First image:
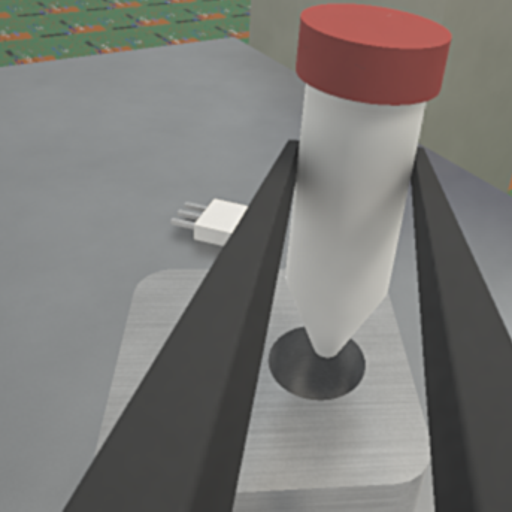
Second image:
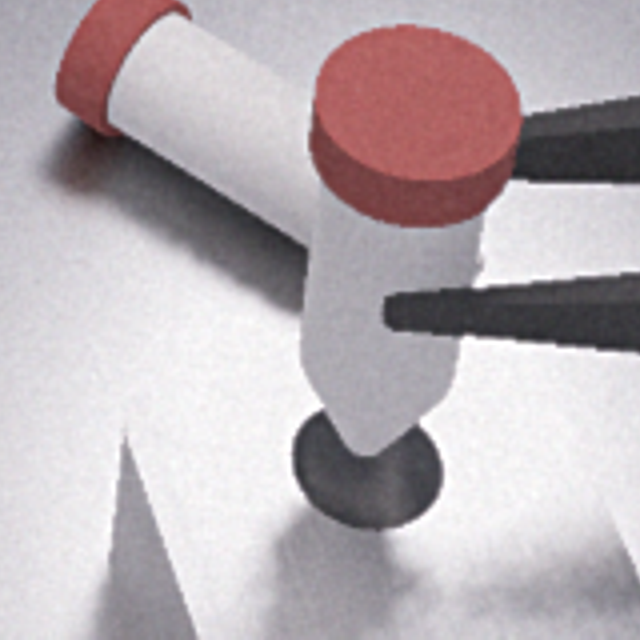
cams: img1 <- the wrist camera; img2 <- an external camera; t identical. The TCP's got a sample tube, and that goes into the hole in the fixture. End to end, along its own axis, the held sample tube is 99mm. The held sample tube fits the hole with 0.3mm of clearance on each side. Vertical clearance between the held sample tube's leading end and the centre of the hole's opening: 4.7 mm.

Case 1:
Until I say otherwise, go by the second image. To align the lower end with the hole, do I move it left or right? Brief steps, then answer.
Lower end at [364, 440], hole at [367, 464]
Gap along the axis ≈ 4.7 mm
Pushed straight in, it lands at [361, 454]
Its miss has a component of 7.4 px left
Scale that way ≈ 5.42 px/mm
Offset = 7.4 / 5.42 = 1.4 mm
So: Right
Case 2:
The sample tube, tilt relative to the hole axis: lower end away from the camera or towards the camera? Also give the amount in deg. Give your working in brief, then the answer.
If it were straight, the sample tube would be seen about 35° from end-on
It's seen about 36° from end-on
Its upper end leans 36 - 35 = 1° away from the camera, so its lower end points towards the camera
So: 1 deg towards
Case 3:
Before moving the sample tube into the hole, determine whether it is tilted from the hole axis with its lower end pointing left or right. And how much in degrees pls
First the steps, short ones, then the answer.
Lower end at [364, 440]
50 mm back along its center line: [389, 277]
If it were straight, that would be at [396, 281]
The difference has a component of 7.4 px left
At about 5.75 px/mm, that's 7.4 / 5.75 = 1.3 mm
Its upper end leans asin(1.3 / 50) = 1° that way, so its lower end points right
So: 1 deg right
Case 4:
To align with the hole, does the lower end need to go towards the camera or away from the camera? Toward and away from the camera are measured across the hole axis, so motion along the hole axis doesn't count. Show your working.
The second image: lower end at [364, 440], hole at [367, 464]
The first image: lower end at [326, 348], hole at [317, 360]
Let g be the gap along the axis, d the offset away from the second image's camera, and s the offset to the right in the second image
s ≈ -1.4 mm
In the second image it looks 4.2 mm out along the axis: 0.57 g + 0.82 d = 4.2
In the first image it looks 3.7 mm out along the axis: 0.69 g - 0.23 d - 0.68 s = 3.7
Solving: g = 4.6 mm, d = 1.9 mm
So: Towards
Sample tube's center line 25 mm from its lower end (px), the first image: [336, 281]
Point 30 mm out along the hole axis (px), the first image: [327, 282]
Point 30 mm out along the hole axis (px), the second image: [386, 371]
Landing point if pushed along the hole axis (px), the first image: [324, 359]
